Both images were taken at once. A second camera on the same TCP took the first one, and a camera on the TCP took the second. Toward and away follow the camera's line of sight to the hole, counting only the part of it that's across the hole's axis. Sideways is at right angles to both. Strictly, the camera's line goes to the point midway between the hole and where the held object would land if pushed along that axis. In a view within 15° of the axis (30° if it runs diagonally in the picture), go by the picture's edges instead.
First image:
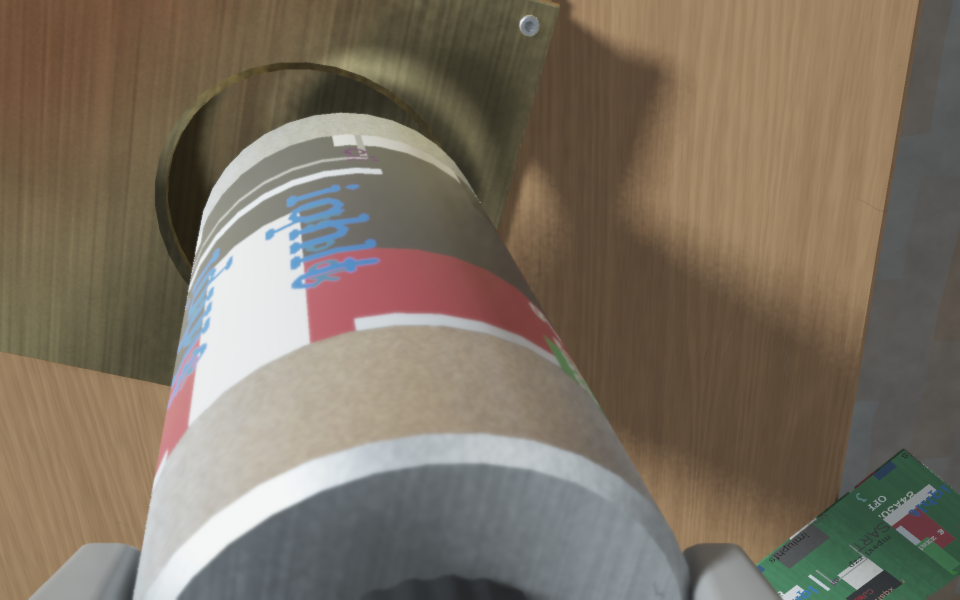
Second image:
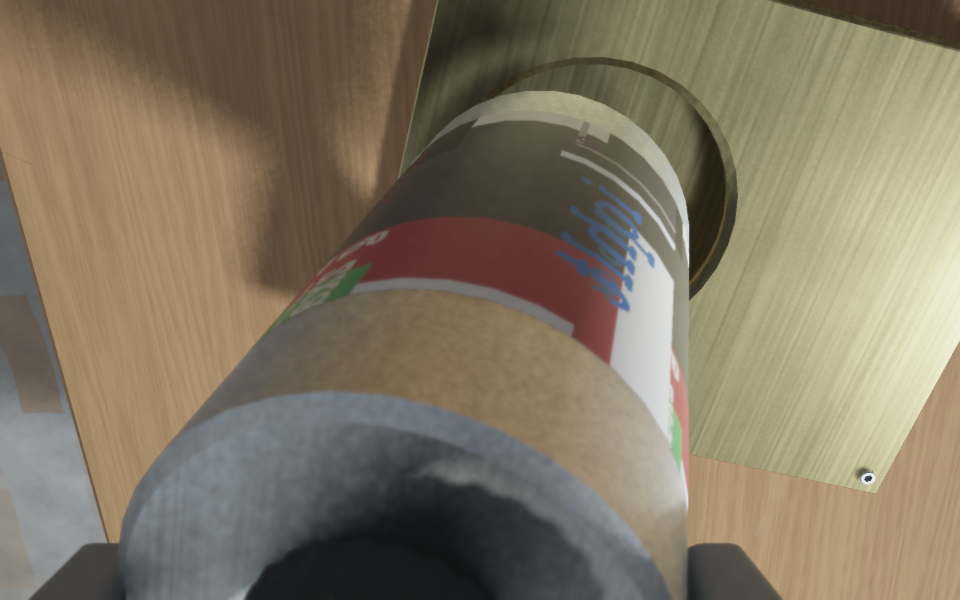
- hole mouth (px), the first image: (308, 216)
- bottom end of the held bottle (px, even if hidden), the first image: (344, 248)
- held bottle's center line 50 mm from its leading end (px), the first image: (364, 355)
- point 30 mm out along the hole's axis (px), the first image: (285, 267)
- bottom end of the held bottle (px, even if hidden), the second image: (544, 229)
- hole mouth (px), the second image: (583, 211)
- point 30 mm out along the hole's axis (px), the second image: (598, 262)
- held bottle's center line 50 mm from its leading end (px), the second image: (505, 332)
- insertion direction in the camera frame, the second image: [0.00, -0.44, 0.90]
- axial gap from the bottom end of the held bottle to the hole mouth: 16 mm
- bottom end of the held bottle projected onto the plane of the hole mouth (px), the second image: (540, 204)
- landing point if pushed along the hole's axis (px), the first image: (353, 223)

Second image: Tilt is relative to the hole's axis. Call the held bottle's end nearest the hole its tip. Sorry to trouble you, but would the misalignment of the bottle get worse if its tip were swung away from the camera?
Yes

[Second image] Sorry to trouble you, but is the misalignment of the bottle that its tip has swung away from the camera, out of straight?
Yes

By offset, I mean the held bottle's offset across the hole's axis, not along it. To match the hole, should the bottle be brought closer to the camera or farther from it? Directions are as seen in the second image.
Farther

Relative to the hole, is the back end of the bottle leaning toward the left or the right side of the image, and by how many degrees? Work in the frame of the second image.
Toward the left side, 11 degrees

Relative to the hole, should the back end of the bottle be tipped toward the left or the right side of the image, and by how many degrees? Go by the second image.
Toward the right side, 11 degrees

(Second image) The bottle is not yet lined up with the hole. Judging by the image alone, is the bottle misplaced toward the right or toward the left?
Toward the left
